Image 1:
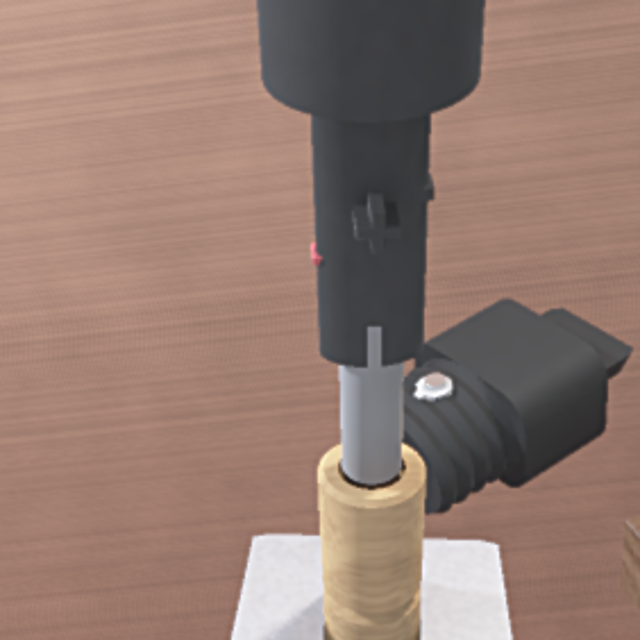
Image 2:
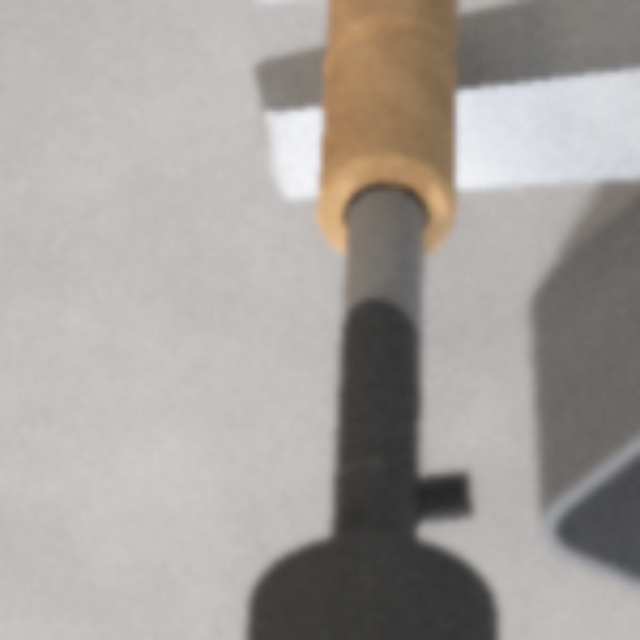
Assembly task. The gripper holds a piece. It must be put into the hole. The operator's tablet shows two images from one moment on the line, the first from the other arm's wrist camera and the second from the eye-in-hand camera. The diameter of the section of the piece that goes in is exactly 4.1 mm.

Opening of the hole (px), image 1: (371, 467)
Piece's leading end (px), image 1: (371, 465)
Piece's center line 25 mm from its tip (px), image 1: (371, 116)
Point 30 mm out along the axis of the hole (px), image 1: (370, 27)
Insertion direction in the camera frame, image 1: [0.02, 0.72, 0.69]
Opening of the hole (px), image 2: (386, 216)
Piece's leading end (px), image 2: (385, 218)
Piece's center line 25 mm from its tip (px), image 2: (373, 576)
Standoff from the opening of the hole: 0.2 mm
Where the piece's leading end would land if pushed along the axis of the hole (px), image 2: (386, 216)
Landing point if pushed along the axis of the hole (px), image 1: (371, 467)
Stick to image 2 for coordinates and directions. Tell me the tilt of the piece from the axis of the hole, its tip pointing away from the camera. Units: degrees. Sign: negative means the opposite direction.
0
